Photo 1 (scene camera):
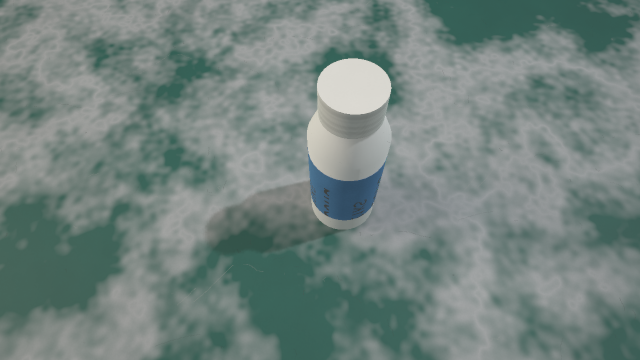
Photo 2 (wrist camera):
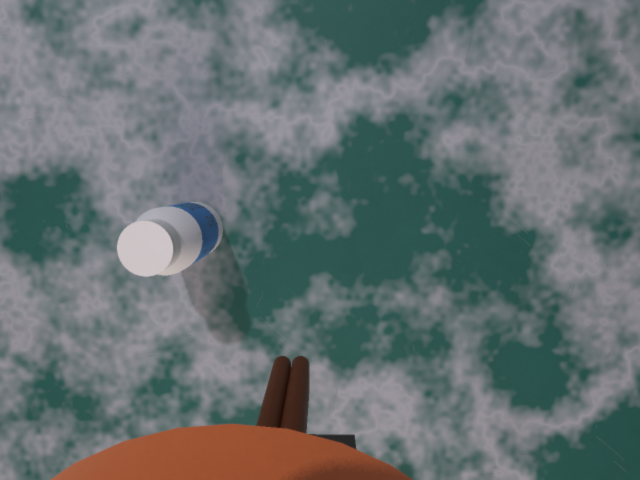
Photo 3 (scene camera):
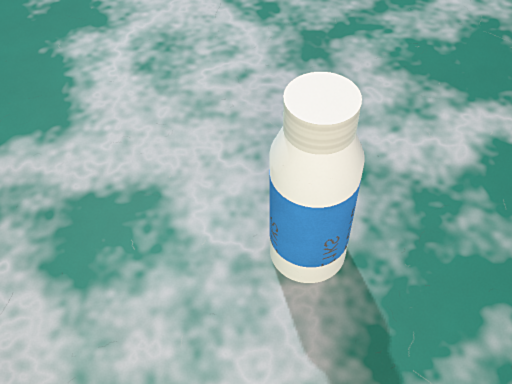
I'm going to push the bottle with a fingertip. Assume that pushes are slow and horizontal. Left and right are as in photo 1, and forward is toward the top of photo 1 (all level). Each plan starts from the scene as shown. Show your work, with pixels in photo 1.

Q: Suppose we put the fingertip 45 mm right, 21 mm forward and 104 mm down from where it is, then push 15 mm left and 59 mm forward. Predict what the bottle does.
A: Center of mass: (346, 162)
Path: (404, 232) to (350, 89)
The push is 98 mm up, and the edge of the base is 19 mm past the center of mass.
Tipping takes table friction over about 0.2, and most tables have more.
Answer: It starts to tip over.

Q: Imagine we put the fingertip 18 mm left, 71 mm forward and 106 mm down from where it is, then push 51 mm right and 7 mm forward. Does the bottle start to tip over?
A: Center of mass: (346, 162)
Path: (226, 112) to (358, 98)
The push is 96 mm up, and the edge of the base is 19 mm past the center of mass.
Tipping takes table friction over about 0.2, and most tables have more.
Answer: Yes
